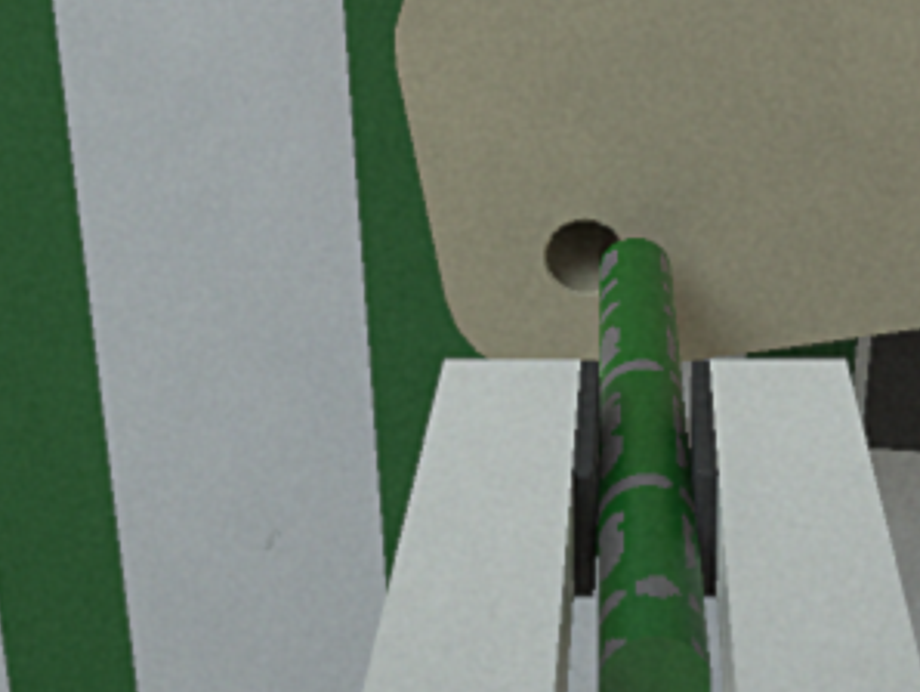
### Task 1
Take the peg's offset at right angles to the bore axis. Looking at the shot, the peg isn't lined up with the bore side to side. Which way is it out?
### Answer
Right

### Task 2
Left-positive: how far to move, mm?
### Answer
4.5 mm
